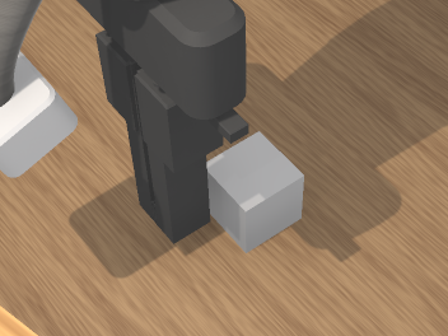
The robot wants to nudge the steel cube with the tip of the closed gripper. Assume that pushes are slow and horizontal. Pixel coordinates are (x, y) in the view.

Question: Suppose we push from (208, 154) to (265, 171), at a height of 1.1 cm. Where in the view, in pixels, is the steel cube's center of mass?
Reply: (252, 192)

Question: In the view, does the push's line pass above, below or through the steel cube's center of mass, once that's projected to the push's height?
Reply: Above it

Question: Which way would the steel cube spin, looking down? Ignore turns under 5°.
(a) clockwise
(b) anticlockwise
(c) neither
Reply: a
